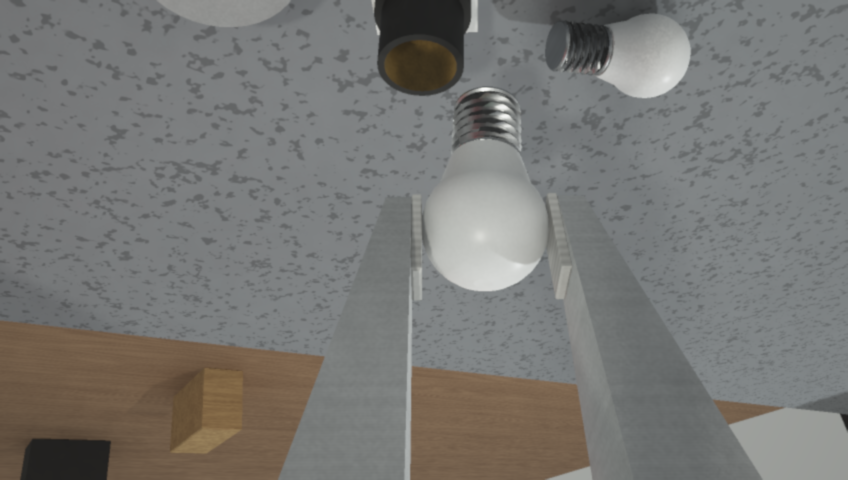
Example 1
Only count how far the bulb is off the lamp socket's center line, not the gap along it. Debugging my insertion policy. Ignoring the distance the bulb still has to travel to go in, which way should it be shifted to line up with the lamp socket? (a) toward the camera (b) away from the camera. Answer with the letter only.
a
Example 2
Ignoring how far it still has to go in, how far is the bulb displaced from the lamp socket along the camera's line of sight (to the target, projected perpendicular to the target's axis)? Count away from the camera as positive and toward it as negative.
+3 mm
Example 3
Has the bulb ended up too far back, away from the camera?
Yes
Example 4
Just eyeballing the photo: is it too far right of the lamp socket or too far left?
It's too far right.
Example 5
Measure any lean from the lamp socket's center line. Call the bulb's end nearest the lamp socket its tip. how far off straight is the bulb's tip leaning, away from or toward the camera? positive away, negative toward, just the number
+2°
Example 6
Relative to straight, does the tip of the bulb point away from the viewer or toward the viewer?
away
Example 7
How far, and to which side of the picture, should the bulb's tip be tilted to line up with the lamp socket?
2° to the left
